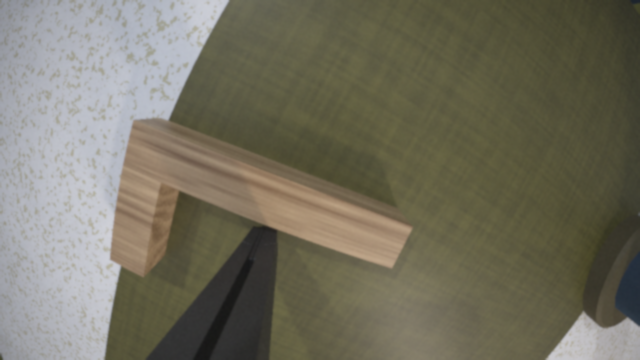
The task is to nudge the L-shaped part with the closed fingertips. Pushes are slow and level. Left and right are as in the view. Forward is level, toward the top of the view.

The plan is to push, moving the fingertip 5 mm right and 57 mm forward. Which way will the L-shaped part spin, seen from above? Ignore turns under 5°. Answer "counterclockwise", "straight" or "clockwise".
counterclockwise
